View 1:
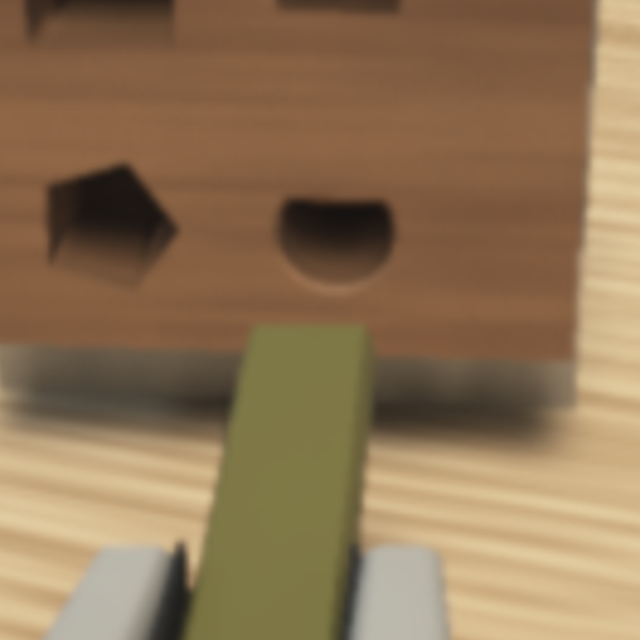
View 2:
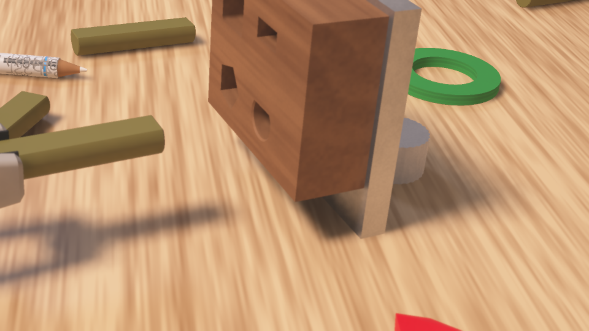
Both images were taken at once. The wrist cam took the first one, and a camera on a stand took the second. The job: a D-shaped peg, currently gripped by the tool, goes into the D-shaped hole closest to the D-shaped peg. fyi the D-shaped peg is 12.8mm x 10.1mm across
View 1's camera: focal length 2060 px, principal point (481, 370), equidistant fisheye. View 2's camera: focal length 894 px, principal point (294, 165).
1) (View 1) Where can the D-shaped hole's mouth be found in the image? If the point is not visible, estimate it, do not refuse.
(335, 234)

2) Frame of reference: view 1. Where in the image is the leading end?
(311, 357)

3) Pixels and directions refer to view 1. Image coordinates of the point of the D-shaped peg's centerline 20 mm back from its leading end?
(294, 459)

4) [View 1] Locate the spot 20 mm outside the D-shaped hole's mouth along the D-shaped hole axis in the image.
(323, 306)

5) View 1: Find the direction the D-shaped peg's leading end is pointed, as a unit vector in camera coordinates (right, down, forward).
[0.00, -0.46, 0.89]

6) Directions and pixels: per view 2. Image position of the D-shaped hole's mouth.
(260, 119)

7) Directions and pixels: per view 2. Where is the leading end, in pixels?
(158, 132)

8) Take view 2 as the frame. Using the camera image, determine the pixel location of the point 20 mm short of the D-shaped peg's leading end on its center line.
(93, 144)

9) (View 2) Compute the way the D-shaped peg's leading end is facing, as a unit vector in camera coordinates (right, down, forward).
[0.89, -0.19, 0.41]

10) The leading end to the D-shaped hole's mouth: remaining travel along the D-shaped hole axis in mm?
34.5 mm

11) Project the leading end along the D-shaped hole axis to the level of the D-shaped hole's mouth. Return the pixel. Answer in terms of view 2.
(260, 116)

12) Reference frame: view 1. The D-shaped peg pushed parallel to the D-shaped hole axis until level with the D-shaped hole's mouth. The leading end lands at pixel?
(334, 227)

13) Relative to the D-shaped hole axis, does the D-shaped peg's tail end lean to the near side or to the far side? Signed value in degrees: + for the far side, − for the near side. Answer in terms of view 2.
1

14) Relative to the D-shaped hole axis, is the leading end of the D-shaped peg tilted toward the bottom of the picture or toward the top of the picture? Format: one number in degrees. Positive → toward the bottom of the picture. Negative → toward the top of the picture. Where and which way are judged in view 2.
-2

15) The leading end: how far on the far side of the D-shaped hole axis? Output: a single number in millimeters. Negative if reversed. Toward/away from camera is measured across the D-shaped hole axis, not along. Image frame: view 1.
-0.9
